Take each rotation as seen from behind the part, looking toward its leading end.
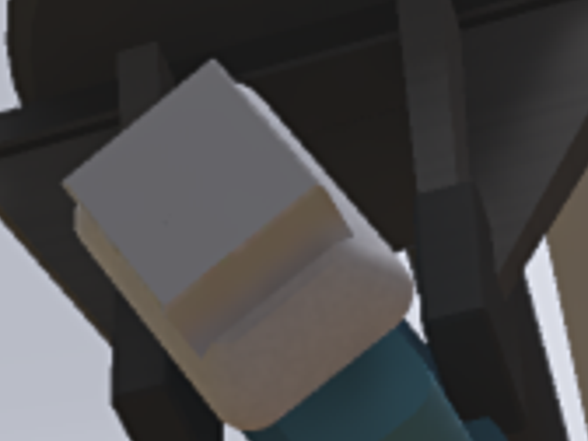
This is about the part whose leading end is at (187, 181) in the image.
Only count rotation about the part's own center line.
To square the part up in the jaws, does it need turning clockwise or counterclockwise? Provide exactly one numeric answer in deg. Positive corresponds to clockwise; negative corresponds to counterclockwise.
-28
